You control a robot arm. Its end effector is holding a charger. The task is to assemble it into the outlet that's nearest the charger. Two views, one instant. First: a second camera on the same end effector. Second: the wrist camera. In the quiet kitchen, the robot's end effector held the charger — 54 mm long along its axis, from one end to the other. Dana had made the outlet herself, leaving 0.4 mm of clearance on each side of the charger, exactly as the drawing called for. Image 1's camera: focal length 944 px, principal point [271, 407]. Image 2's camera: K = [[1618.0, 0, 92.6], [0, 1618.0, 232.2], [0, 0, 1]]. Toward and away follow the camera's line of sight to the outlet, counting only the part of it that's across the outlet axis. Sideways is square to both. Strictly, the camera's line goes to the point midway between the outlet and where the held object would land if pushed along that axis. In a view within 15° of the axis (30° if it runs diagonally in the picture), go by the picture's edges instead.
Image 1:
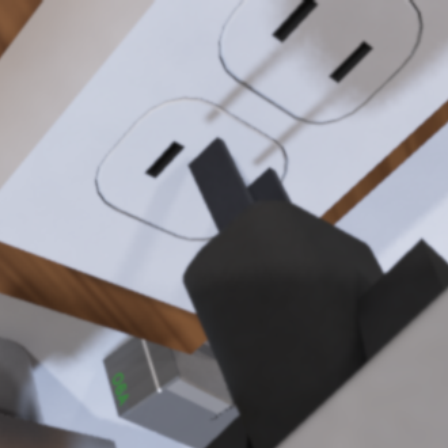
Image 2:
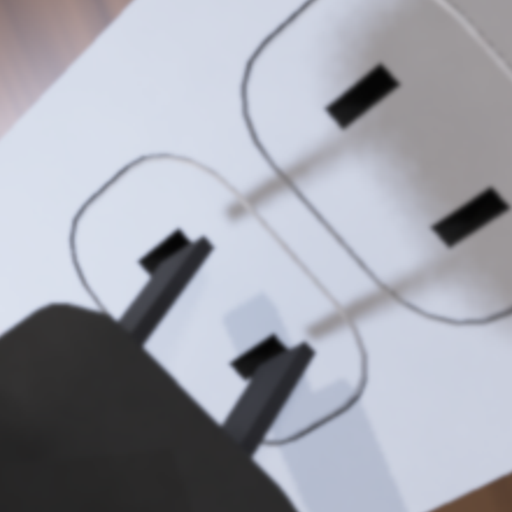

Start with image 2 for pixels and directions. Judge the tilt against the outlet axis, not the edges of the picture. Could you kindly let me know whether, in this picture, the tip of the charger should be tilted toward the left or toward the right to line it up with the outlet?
The tip should be tilted toward the right.

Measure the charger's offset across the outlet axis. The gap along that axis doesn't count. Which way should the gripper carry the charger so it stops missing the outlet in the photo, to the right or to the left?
It should carry it to the left.

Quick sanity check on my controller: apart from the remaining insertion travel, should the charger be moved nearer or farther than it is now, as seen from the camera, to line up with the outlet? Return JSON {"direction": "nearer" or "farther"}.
{"direction": "farther"}

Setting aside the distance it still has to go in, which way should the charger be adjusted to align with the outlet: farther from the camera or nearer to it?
Farther

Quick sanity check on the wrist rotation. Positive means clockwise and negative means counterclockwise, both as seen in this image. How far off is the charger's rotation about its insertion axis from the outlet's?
3°

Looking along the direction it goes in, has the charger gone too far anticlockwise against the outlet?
No
